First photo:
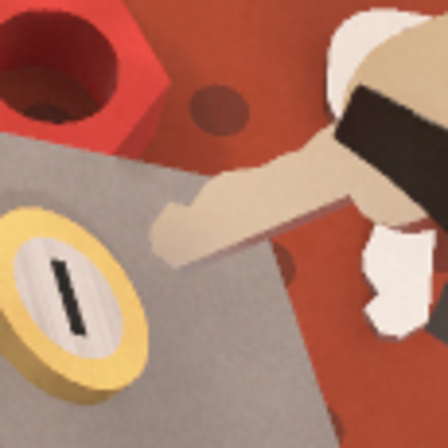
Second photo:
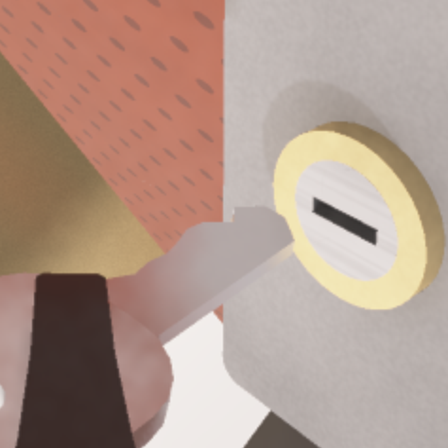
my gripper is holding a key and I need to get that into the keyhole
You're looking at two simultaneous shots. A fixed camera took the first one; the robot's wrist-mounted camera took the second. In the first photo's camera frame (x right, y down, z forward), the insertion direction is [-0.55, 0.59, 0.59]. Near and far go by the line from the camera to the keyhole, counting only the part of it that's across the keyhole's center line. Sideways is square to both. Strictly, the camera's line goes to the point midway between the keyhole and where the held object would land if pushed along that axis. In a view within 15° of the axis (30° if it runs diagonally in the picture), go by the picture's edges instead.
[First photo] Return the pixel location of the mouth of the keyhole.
(68, 297)
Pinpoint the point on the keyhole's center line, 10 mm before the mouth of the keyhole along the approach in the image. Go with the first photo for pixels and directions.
(127, 250)
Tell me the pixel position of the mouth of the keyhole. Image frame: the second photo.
(344, 220)
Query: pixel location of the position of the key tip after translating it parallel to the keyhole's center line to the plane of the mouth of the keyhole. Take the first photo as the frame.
(93, 291)
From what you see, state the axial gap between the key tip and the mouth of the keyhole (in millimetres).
10.6 mm
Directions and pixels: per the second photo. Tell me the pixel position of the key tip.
(273, 218)
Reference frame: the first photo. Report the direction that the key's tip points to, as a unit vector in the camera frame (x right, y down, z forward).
[-0.65, 0.42, 0.63]
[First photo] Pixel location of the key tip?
(156, 242)
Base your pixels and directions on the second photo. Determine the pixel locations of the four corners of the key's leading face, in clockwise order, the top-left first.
(265, 206), (285, 217), (282, 231), (261, 219)
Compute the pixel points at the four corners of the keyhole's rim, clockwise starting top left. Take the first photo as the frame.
(48, 258), (64, 261), (87, 337), (71, 334)
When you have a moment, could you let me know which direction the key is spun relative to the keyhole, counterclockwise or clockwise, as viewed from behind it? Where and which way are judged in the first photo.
Clockwise
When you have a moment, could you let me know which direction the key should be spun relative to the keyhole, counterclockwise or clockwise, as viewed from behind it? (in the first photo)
Counterclockwise
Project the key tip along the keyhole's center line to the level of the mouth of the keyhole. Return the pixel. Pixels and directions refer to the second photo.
(336, 184)
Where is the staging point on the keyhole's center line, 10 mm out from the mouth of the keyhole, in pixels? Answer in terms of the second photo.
(285, 254)
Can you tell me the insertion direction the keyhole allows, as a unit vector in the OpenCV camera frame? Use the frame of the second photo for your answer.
[0.80, -0.28, 0.53]
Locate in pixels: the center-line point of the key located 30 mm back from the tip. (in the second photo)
(91, 336)
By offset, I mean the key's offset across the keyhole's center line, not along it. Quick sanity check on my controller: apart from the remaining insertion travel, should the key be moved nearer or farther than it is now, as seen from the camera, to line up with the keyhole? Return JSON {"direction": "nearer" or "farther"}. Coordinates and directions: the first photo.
{"direction": "nearer"}
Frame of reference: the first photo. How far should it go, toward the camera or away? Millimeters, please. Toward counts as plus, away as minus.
+4.3 mm
